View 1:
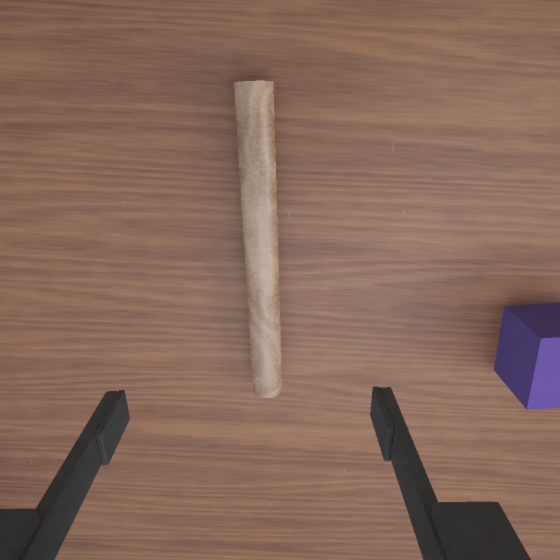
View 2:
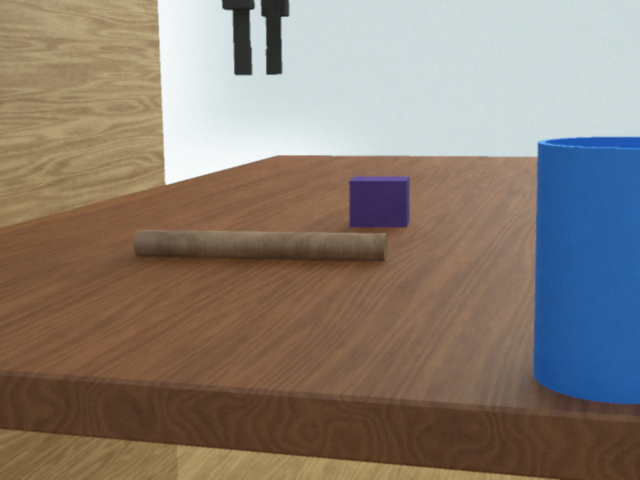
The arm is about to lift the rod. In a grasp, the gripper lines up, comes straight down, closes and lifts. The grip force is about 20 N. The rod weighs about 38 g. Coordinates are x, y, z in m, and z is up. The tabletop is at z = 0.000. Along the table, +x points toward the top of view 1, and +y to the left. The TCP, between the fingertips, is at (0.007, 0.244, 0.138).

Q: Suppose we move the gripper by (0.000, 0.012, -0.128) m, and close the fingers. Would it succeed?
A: Yes

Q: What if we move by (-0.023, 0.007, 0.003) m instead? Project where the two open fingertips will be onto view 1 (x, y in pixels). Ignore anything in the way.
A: (114, 465) and (346, 462)

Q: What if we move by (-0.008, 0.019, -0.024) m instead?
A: (103, 380) and (307, 377)

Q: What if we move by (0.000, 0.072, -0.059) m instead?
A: (14, 318) and (187, 316)

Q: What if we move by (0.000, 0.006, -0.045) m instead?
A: (149, 333) and (334, 330)

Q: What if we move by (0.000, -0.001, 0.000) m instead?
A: (131, 403) and (374, 400)

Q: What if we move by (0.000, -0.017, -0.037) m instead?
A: (200, 343) and (393, 340)

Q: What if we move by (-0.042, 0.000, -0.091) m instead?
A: (191, 356) and (330, 354)

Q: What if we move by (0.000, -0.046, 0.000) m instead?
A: (271, 403) and (513, 399)
